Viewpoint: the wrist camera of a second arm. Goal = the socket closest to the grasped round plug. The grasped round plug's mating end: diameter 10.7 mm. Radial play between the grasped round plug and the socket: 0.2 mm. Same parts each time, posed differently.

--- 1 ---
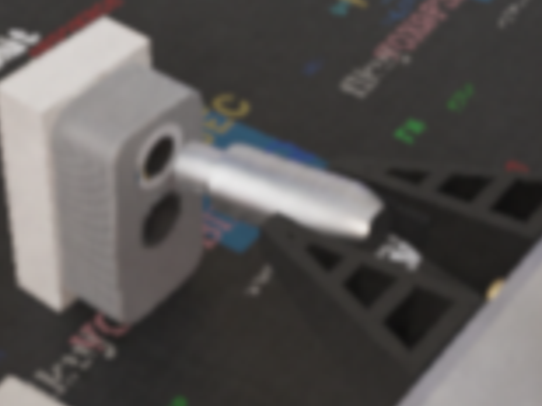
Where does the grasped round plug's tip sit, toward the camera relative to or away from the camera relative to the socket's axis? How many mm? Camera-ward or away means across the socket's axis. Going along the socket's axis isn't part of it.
0.1 mm away
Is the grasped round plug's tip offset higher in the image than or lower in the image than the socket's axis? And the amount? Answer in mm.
1.6 mm higher
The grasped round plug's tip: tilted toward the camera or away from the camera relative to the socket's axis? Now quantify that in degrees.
7° away
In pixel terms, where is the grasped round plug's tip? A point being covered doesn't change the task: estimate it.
(184, 162)
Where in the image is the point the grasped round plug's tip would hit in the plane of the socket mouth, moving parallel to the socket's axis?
(162, 150)

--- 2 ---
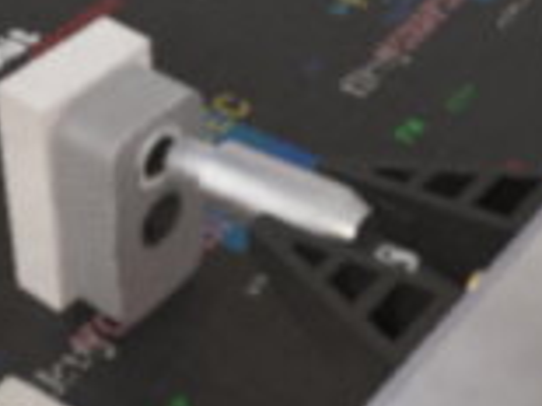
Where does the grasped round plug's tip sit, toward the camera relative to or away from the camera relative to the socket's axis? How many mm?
1.6 mm away
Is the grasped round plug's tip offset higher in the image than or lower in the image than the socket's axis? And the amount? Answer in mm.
2.0 mm higher
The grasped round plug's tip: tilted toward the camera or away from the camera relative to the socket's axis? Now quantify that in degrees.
6° away
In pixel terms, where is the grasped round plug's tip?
(176, 155)
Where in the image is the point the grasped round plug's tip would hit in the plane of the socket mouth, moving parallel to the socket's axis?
(166, 150)

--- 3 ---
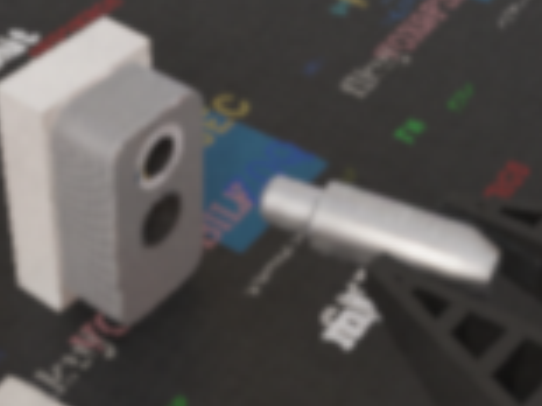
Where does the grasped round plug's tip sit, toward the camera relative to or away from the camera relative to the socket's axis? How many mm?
2.9 mm away
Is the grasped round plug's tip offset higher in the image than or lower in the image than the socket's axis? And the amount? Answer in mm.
3.6 mm higher
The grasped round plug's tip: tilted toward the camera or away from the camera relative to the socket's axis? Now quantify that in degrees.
7° toward
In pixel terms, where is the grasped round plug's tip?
(267, 196)
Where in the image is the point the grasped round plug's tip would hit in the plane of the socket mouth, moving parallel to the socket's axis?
(172, 145)

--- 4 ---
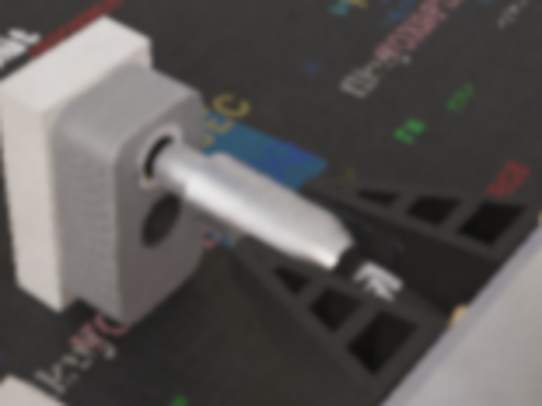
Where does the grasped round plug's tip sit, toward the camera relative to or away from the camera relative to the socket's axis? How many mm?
0.2 mm away
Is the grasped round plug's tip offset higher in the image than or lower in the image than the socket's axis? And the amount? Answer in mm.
0.0 mm
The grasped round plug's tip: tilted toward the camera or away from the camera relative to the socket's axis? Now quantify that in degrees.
4° away
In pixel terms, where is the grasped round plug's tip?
(165, 159)
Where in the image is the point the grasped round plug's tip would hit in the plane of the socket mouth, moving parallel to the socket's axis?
(159, 156)

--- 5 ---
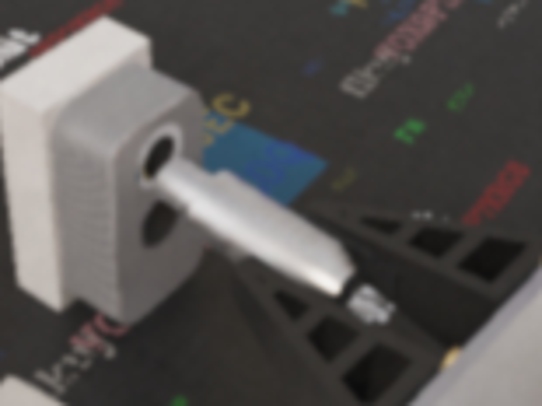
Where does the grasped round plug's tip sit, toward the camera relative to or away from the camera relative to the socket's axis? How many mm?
1.2 mm away
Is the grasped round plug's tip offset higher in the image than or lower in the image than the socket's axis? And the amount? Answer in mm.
2.8 mm lower
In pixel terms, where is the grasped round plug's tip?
(166, 173)
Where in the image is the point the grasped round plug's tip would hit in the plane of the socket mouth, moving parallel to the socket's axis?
(156, 168)

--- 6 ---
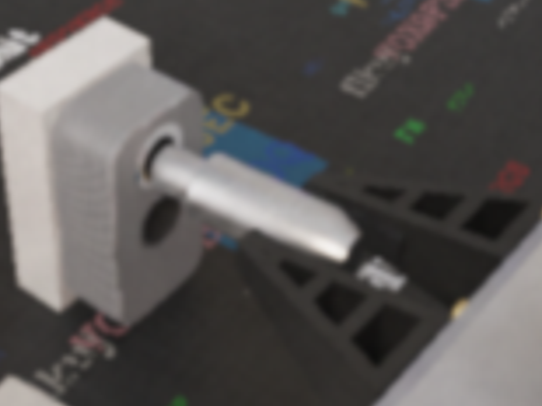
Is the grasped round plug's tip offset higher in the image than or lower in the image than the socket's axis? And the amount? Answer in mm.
1.4 mm lower
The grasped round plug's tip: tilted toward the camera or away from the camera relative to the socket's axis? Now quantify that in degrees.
1° toward
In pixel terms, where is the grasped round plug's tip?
(160, 163)
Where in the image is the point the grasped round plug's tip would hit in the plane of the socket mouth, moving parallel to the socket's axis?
(157, 161)

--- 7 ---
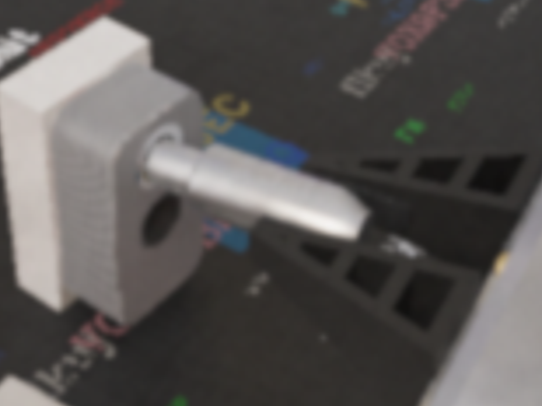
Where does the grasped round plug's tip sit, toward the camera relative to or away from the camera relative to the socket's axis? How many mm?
3.9 mm toward
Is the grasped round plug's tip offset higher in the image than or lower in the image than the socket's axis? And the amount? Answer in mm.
1.1 mm lower
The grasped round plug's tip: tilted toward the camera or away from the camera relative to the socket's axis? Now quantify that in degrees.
6° toward
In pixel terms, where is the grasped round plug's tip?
(153, 158)
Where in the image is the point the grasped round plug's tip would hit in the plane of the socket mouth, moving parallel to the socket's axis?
(149, 156)

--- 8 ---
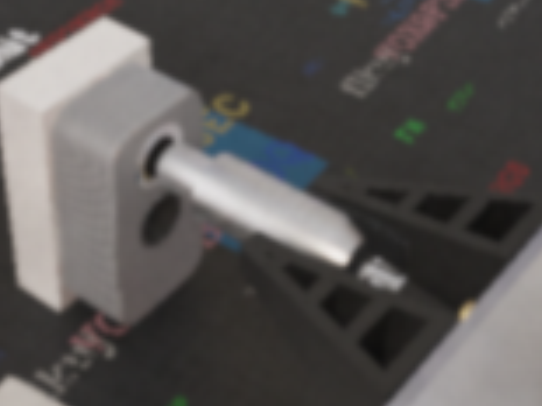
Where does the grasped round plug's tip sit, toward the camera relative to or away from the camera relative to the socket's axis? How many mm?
0.0 mm
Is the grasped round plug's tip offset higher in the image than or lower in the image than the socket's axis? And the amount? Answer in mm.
0.0 mm
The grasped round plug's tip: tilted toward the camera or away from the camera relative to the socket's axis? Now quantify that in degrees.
0°
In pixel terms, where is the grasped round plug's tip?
(167, 160)
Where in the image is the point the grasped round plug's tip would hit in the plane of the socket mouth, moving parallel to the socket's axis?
(159, 156)
